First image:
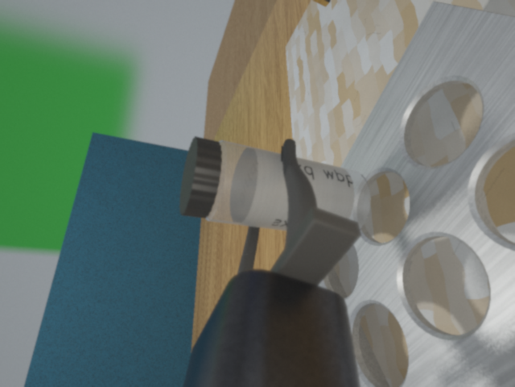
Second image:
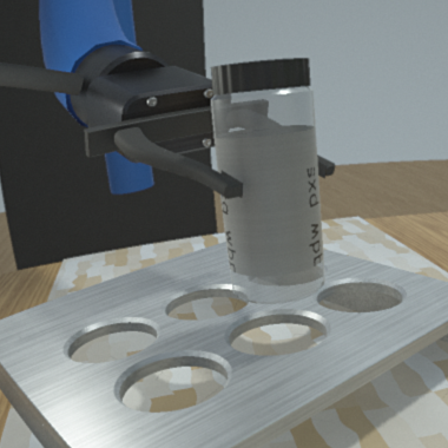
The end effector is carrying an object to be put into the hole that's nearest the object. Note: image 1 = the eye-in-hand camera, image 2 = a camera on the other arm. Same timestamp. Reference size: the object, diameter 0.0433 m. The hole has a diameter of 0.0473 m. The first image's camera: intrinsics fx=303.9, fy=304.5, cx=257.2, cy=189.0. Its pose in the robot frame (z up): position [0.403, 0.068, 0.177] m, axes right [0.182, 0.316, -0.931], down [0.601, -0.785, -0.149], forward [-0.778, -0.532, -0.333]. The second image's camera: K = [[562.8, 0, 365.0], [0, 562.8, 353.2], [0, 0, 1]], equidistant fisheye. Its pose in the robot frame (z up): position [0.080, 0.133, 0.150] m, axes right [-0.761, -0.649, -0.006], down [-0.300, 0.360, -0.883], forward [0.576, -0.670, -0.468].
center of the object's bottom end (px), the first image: (348, 204)
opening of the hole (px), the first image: (378, 206)
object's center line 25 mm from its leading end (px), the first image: (315, 198)
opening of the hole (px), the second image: (277, 330)
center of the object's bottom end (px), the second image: (279, 287)
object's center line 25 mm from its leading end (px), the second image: (274, 235)
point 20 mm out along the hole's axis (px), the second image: (274, 291)
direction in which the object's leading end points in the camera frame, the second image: [0.04, 0.88, 0.48]
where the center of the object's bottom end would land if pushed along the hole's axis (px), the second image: (282, 328)
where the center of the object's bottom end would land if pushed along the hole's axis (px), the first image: (375, 208)
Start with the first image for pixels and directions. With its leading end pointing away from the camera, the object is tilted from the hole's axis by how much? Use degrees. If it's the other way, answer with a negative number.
2
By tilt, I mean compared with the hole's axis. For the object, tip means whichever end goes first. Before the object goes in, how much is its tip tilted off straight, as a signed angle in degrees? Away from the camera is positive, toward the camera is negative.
+2°
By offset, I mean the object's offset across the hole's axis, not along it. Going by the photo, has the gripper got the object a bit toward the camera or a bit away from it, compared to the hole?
A bit away from the camera, 2 mm.
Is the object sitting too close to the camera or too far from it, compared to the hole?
Too far
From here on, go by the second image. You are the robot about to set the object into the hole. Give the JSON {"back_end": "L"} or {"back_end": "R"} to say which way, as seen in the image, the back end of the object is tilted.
{"back_end": "L"}
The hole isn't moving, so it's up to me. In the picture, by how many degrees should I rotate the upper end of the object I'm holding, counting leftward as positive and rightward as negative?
-2°
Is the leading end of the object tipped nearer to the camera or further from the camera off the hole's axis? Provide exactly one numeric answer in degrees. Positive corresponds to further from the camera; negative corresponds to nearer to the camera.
0
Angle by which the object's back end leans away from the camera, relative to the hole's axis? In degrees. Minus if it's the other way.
0
